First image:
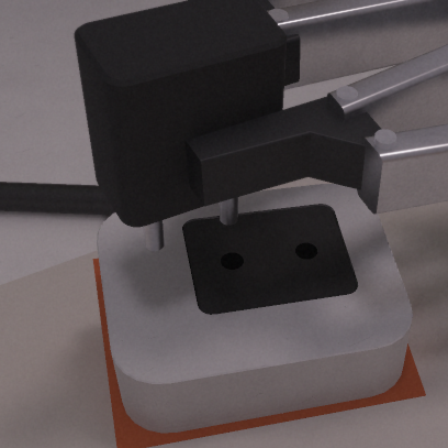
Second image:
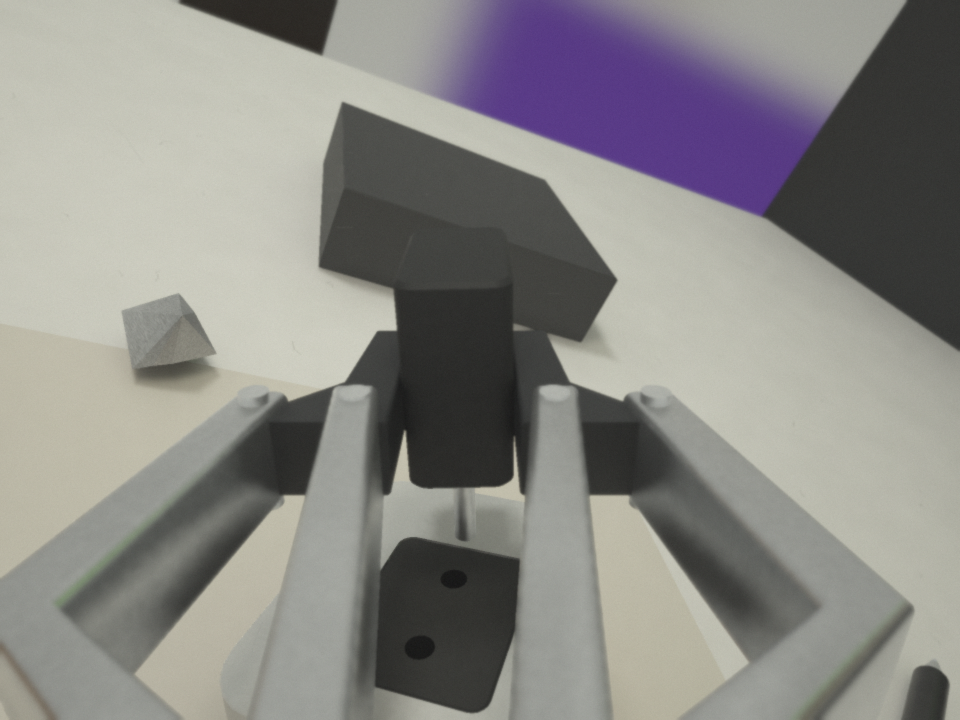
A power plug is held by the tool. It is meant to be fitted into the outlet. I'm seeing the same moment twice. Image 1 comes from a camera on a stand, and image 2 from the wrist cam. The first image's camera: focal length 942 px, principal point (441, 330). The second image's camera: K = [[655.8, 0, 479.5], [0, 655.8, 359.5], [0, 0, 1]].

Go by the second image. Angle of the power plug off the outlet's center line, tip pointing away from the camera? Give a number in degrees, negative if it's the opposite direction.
1

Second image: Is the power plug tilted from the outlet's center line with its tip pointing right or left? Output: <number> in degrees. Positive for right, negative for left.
2

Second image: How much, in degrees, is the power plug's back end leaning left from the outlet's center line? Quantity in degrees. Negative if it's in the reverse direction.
2

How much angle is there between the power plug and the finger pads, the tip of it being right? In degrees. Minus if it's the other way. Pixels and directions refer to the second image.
1

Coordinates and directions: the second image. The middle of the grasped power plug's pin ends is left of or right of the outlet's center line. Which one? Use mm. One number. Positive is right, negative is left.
6.4

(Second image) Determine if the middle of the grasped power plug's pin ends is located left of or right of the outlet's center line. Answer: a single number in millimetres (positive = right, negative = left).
6.4

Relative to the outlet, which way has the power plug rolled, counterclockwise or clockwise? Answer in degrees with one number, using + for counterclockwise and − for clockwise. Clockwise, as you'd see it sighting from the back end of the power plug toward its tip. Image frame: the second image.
17

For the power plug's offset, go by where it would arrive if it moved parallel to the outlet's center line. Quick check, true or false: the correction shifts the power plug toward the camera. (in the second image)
True

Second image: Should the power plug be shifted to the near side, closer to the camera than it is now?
Yes

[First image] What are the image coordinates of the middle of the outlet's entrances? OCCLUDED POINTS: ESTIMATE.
(269, 256)

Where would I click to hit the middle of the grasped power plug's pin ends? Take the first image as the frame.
(192, 232)

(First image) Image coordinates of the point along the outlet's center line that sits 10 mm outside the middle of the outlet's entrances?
(269, 228)

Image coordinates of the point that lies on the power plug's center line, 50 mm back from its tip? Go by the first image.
(184, 60)

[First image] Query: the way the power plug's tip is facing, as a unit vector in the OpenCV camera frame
[-0.18, 0.60, 0.78]

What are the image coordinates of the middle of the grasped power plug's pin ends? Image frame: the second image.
(466, 506)

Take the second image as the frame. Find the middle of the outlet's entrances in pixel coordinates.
(437, 610)

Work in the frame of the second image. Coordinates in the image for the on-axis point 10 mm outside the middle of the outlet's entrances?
(436, 571)

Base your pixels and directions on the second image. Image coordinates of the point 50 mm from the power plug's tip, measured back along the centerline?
(457, 286)

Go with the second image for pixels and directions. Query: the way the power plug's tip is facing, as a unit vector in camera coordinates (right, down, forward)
[0.03, 0.91, 0.42]

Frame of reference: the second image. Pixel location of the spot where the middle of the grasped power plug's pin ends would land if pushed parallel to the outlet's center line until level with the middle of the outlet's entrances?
(466, 551)

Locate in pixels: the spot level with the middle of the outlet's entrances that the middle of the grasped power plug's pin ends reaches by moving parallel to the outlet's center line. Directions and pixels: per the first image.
(195, 266)
